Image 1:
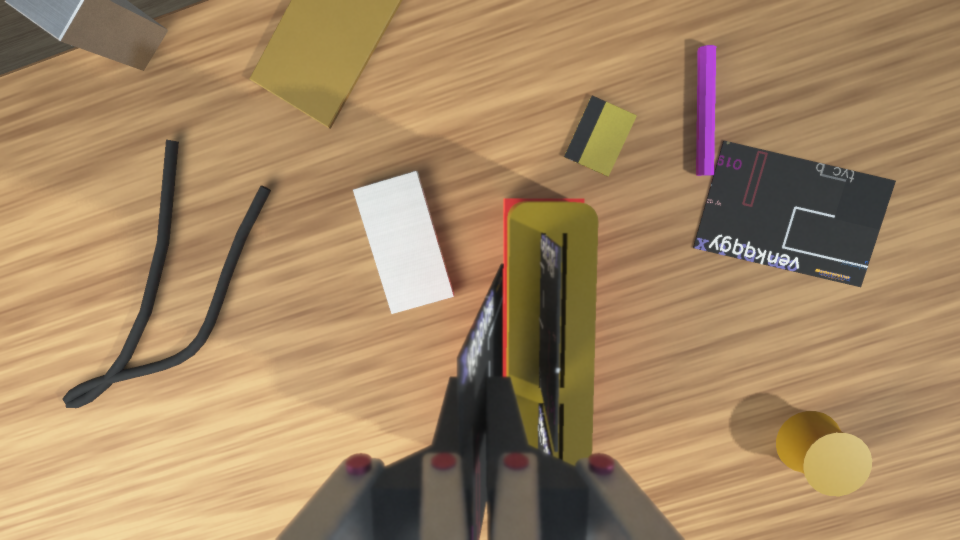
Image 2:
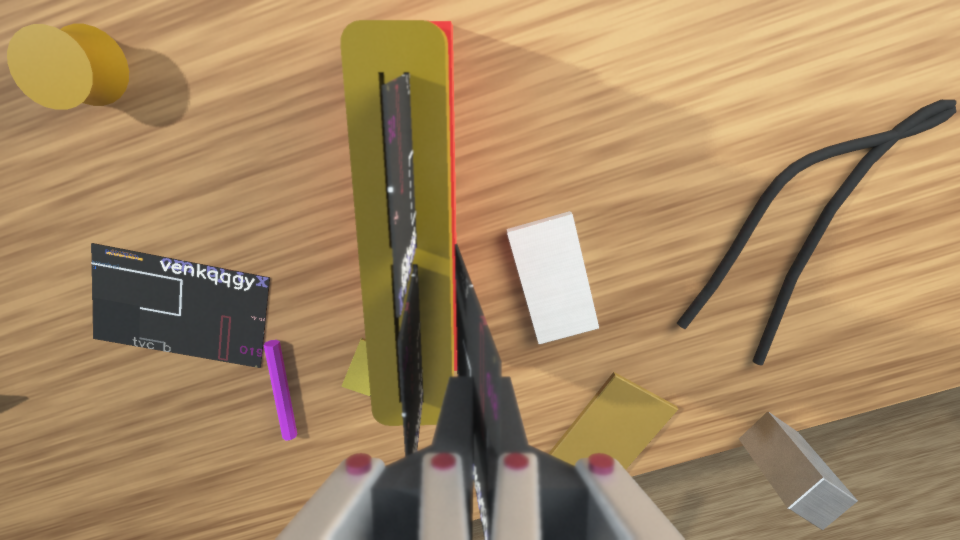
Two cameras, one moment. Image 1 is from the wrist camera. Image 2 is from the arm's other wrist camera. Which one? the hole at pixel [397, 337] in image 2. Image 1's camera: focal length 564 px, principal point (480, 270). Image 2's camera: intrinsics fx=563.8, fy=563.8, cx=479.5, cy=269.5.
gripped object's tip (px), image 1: (502, 341)
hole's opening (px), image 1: (563, 311)
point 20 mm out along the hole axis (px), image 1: (570, 324)
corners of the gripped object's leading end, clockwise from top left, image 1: (501, 267), (503, 267), (503, 411), (500, 411)
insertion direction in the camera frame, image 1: [0.03, -0.13, 0.99]
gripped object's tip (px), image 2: (457, 321)
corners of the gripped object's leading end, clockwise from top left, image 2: (454, 247), (457, 247), (460, 389), (457, 389)
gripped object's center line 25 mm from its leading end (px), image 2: (465, 353)
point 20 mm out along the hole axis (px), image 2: (390, 367)
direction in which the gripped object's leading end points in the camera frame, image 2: [-0.13, -0.29, 0.95]
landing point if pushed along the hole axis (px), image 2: (457, 313)
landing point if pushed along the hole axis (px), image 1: (502, 336)
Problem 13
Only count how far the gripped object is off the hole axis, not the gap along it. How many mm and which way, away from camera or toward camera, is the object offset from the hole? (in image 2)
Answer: 11.9 mm toward the camera.
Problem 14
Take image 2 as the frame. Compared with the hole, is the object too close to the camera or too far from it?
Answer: Too close
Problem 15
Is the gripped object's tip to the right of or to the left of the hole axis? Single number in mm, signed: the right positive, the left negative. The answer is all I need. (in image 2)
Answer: 19.7
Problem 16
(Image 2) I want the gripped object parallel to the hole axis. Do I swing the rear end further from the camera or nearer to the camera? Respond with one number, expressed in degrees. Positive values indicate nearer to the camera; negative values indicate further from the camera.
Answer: -6
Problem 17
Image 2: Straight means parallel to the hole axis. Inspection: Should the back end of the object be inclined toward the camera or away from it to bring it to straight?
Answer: The back end should be inclined 6° away from the camera.
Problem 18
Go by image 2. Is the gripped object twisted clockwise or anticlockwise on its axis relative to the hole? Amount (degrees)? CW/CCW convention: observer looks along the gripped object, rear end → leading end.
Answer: 0°
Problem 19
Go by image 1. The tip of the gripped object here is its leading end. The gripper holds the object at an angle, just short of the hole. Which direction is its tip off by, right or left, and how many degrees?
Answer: Right, 6 degrees
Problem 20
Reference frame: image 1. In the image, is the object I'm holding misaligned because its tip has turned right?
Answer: Yes
